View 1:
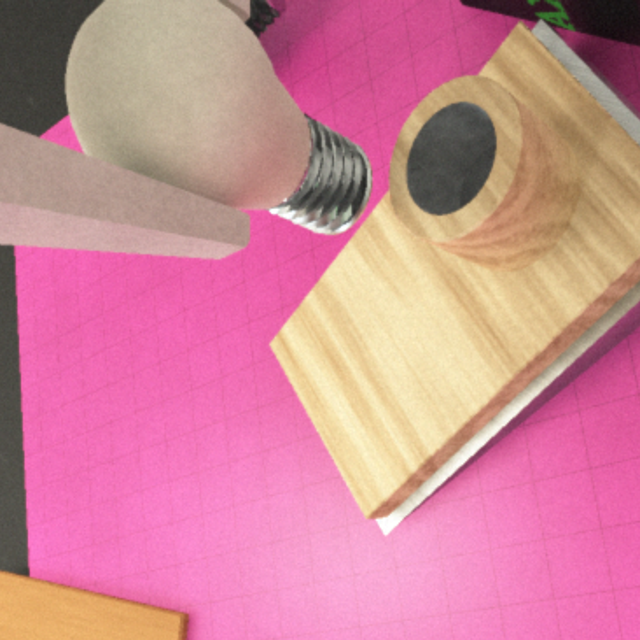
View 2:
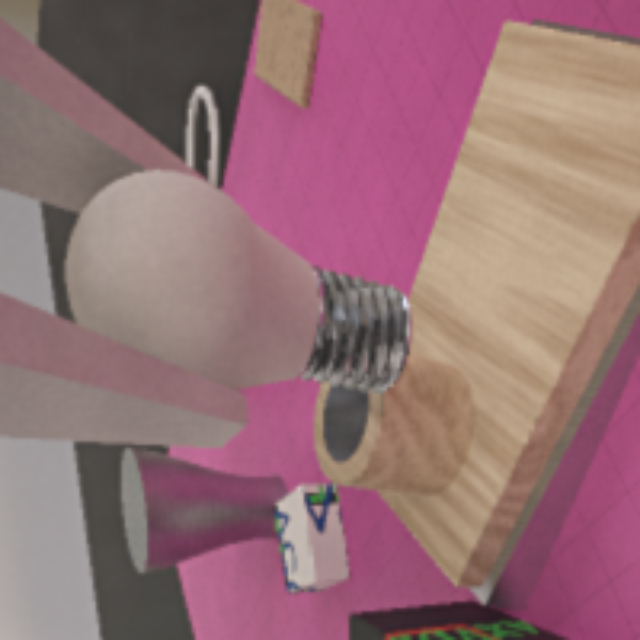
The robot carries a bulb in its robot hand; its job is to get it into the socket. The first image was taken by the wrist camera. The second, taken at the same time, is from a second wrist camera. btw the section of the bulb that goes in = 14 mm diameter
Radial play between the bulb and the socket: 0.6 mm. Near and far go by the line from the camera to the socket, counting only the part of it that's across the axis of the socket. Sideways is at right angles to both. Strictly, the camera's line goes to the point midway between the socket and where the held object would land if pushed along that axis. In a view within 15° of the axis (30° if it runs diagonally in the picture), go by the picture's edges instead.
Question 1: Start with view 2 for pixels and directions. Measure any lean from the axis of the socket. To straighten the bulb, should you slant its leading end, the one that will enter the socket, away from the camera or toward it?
away

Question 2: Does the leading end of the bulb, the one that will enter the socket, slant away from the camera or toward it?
toward

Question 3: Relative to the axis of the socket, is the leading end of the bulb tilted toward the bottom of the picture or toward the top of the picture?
up

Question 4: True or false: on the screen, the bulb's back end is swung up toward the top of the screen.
False

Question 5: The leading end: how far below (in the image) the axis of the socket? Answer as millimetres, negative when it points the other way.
-11.2

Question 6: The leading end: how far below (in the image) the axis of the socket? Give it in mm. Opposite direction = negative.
-11.2

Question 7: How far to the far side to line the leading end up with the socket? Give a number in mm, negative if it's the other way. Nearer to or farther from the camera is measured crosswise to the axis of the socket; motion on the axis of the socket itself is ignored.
14.2

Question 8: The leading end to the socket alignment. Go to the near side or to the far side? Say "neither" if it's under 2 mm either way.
far side
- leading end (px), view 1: [339, 190]
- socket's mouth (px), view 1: [449, 159]
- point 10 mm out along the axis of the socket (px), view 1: [405, 131]
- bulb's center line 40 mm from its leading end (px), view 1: [95, 65]
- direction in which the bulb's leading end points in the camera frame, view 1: [0.58, 0.00, 0.82]
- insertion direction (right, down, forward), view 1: [0.62, 0.00, 0.79]
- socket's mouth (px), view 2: [344, 414]
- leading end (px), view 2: [388, 342]
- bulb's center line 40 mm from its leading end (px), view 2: [81, 273]
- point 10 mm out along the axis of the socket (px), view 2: [289, 404]
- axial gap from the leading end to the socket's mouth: 3.0 mm
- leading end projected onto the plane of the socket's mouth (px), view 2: [405, 347]
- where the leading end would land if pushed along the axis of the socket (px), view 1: [352, 196]

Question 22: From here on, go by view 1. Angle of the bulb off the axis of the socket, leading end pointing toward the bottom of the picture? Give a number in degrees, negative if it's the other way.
1
